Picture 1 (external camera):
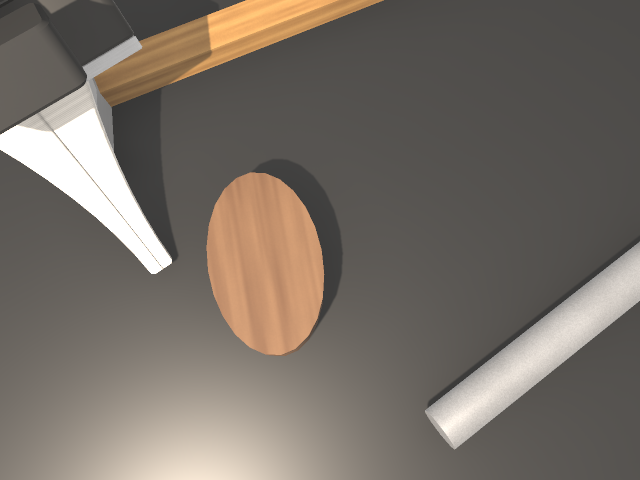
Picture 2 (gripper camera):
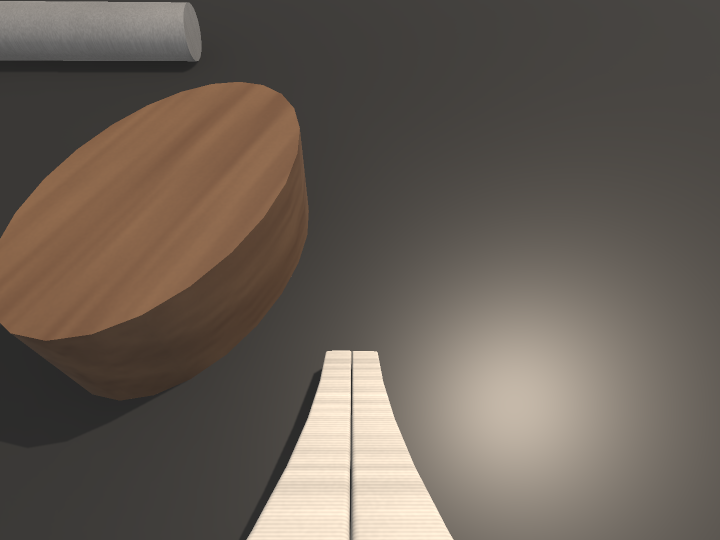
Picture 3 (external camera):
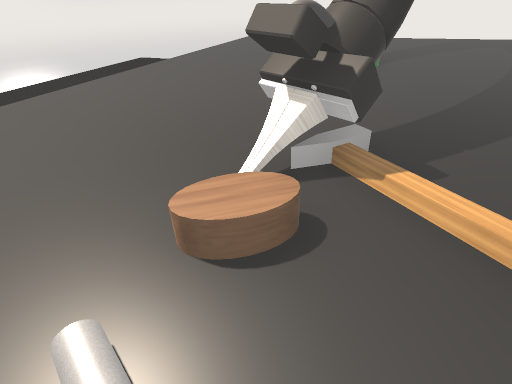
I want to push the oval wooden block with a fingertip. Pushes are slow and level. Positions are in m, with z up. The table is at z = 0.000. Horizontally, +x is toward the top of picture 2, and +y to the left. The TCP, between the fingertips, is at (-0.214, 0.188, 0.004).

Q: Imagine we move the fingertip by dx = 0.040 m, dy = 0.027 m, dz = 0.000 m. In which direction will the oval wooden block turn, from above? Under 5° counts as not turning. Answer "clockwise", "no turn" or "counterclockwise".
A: counterclockwise

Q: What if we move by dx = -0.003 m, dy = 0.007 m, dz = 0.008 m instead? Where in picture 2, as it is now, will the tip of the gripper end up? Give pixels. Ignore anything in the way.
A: (321, 356)

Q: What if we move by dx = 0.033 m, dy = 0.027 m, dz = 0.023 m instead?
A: (243, 194)
